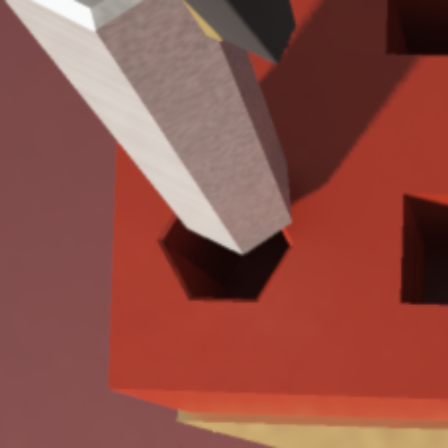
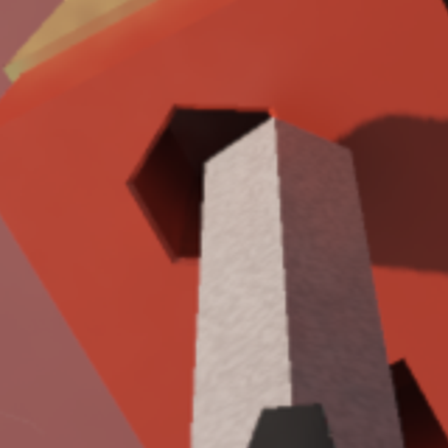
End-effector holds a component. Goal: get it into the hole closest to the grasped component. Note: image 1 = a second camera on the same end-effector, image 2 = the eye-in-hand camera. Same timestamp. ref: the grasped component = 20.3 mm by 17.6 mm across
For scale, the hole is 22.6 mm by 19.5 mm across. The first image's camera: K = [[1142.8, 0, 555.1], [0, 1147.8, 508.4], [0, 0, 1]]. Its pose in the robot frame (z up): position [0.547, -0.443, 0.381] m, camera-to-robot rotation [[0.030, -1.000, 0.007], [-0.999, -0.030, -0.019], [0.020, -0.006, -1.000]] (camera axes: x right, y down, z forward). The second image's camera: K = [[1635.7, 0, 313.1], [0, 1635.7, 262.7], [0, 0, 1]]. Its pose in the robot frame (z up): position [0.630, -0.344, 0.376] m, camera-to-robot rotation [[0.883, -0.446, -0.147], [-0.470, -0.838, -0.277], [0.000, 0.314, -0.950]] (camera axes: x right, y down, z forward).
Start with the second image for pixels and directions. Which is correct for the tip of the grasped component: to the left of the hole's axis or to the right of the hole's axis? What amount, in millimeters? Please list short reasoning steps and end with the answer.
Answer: Tip at [281, 191], hole at [221, 187]
Gap along the axis ≈ 3.9 mm
Pushed straight in, it lands at [282, 183]
Its miss has a component of 59.6 px right
Scale that way ≈ 8.0 px/mm
Offset = 59.6 / 8.0 = 7.4 mm
Final answer: Right, 7.4 mm
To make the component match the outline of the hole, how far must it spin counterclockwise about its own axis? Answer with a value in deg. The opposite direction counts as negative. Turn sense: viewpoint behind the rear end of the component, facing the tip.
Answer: +23
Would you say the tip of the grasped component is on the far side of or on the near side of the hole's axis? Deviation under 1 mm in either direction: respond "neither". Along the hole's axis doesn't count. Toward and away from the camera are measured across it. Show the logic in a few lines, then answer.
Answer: The second image: tip at [281, 191], hole at [221, 187]
The first image: tip at [238, 197], hole at [225, 242]
Let g be the gap along the axis, d the offset away from the second image's camera, and s the offset to the right in the second image
s ≈ 7.4 mm
In the second image it looks -0.9 mm out along the axis: 0.27 g + 0.96 d - 0.06 s = -0.9
In the first image it looks 3.3 mm out along the axis: 0.34 g - 0.94 d + 0.06 s = 3.3
Solving: g = 4.0 mm, d = -1.6 mm
Final answer: Near side
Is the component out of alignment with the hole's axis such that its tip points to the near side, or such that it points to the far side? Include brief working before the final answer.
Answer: If it were straight, the component would be seen about 16° from end-on
It's seen about 22° from end-on
Its rear end leans 22 - 16 = 6° to the far side, so its tip points to the near side
Final answer: Near side
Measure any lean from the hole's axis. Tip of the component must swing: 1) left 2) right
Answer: 2
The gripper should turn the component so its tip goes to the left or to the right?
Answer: So the tip goes to the right.
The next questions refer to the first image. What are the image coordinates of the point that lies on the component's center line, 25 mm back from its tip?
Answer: [214, 154]
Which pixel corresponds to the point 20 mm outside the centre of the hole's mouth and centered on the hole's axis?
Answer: [191, 212]
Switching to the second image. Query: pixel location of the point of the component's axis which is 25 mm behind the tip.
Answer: [287, 277]
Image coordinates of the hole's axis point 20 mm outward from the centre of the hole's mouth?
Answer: [212, 234]
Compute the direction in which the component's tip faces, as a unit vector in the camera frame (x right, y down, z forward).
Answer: [-0.04, -0.41, 0.91]
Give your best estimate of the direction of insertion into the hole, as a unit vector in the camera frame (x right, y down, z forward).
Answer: [0.00, -0.31, 0.95]
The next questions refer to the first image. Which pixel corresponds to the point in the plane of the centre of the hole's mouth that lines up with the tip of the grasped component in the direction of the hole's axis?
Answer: [244, 203]
